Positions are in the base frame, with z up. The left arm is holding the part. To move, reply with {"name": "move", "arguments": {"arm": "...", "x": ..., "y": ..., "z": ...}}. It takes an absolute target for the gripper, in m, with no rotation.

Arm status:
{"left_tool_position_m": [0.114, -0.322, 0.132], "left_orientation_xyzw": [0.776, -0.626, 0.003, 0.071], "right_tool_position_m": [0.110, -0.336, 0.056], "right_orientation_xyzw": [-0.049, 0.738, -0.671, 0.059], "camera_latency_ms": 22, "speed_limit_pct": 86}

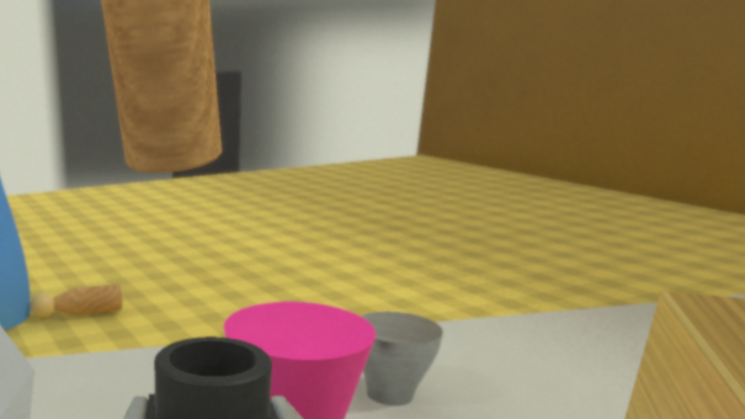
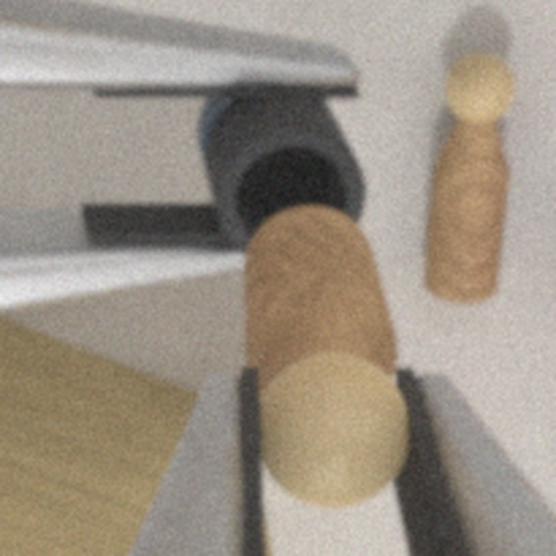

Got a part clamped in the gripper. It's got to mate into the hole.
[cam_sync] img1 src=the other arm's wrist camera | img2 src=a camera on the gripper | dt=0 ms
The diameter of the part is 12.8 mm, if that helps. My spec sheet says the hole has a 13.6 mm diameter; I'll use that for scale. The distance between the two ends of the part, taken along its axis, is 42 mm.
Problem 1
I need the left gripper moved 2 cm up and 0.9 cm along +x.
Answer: {"name": "move", "arguments": {"arm": "left", "x": 0.123, "y": -0.322, "z": 0.152}}

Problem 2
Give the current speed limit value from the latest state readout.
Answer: 86%
